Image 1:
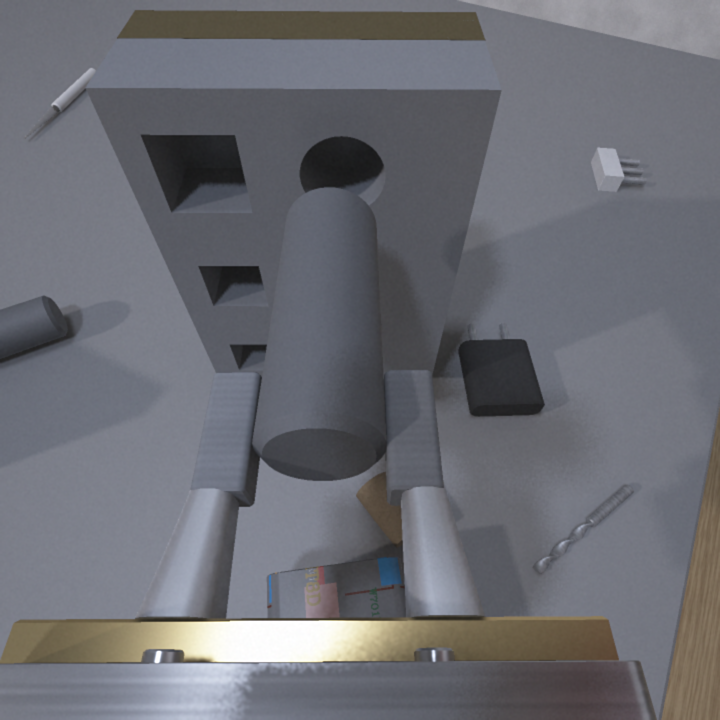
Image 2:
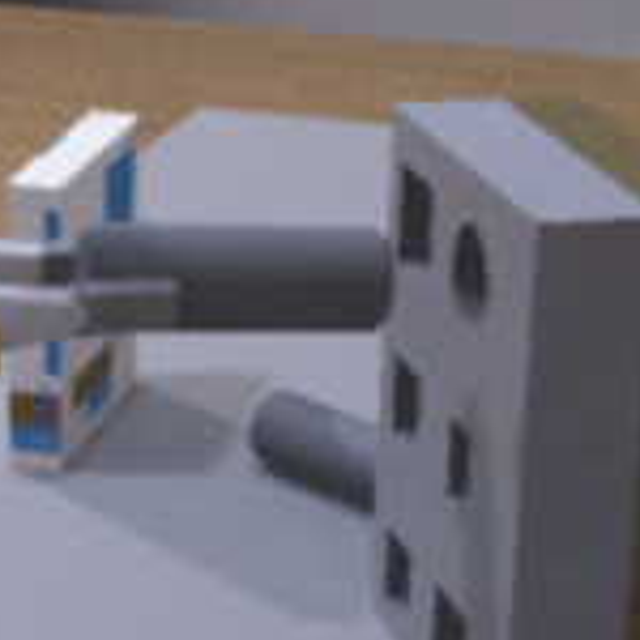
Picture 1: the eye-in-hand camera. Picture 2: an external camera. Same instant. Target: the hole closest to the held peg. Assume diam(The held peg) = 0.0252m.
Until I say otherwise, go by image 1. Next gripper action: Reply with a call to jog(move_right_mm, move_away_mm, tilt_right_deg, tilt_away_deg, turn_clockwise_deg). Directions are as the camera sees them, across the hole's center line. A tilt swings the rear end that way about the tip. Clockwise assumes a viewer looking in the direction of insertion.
jog(2.7, -0.6, 0, 4, 0)
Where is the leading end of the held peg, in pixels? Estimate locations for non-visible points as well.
(331, 224)
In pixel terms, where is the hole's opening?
(342, 177)
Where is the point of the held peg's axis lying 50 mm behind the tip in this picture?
(324, 365)
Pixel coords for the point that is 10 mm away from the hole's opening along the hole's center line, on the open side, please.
(342, 198)
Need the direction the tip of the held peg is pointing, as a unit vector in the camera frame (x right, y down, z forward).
[-0.01, -0.79, 0.62]
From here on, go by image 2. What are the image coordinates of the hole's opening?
(469, 277)
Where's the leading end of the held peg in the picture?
(380, 280)
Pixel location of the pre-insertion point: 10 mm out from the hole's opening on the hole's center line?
(429, 279)
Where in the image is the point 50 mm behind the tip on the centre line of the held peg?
(174, 277)
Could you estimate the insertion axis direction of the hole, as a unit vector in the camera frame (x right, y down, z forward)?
[0.97, -0.07, 0.21]
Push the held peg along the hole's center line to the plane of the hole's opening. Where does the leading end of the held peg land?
(466, 275)
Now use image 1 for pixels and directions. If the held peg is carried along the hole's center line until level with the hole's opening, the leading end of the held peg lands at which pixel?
(333, 178)
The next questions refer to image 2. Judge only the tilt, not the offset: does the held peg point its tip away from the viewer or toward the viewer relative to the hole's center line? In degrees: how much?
away, 1°
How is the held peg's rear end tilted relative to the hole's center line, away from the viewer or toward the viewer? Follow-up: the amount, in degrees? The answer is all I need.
toward, 1°
